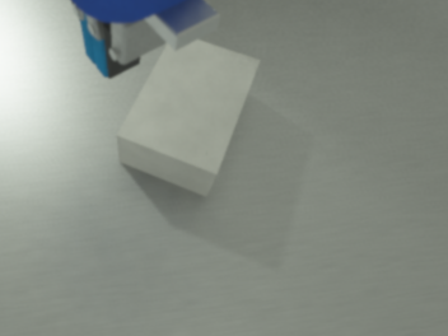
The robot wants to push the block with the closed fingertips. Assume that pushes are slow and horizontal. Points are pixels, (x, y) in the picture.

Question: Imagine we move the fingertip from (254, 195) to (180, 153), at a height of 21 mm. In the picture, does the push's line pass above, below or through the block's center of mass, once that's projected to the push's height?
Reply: Below it

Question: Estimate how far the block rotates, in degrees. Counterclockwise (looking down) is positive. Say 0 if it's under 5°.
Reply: -36
